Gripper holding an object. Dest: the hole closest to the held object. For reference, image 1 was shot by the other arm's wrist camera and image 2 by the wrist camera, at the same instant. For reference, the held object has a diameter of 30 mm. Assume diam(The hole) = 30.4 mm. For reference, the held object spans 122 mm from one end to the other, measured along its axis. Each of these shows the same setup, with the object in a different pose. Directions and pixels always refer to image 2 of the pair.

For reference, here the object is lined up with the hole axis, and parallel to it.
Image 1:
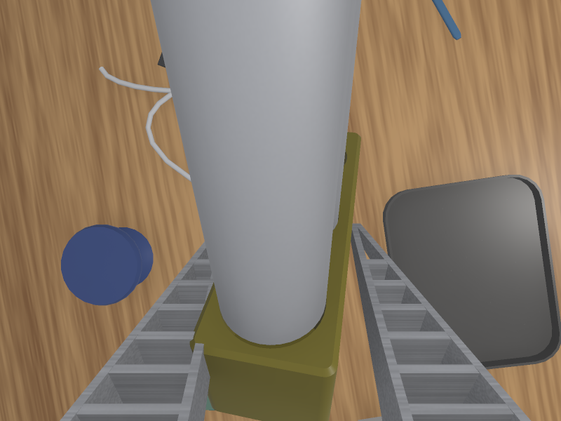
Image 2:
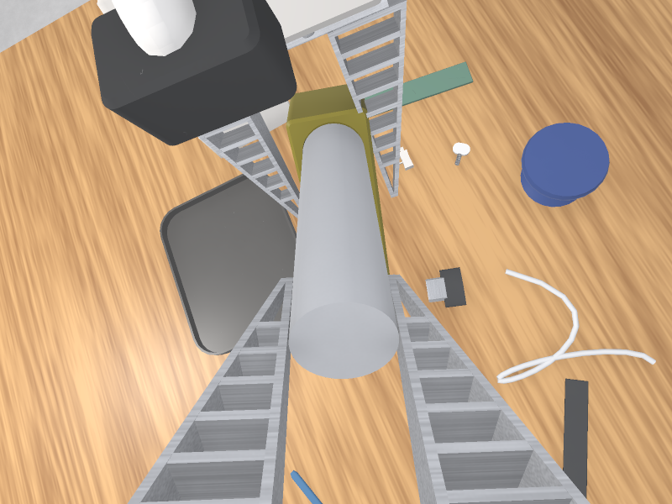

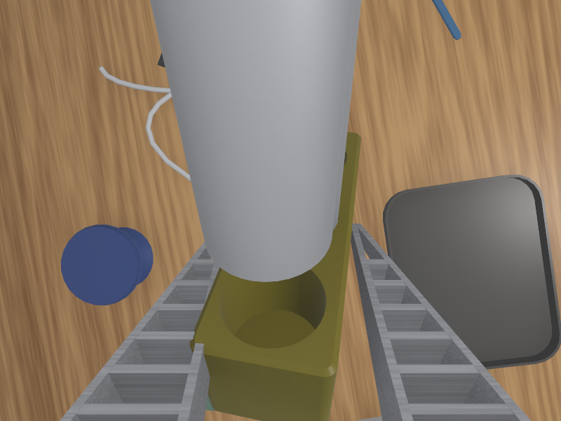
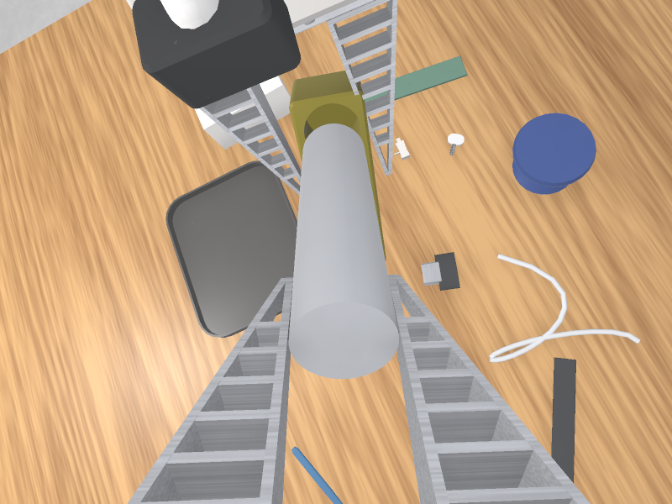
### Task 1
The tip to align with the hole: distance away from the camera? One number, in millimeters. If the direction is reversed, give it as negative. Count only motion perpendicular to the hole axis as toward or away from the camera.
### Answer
0

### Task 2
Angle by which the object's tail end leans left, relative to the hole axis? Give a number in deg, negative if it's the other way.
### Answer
0

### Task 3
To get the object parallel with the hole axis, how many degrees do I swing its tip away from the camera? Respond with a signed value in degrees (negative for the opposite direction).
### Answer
0

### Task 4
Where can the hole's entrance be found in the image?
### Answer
(332, 131)
